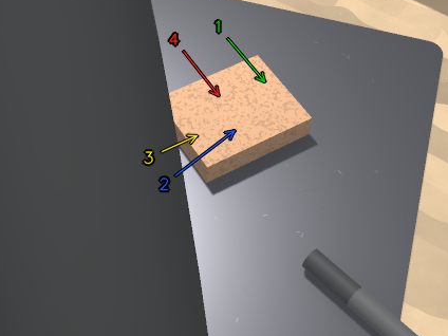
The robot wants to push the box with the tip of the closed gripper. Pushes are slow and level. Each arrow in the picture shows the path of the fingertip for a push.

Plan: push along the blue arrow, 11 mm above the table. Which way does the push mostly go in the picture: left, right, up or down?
right

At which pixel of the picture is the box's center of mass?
(233, 116)

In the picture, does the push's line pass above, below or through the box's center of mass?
Below it

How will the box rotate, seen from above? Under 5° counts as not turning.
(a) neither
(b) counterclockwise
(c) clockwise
b
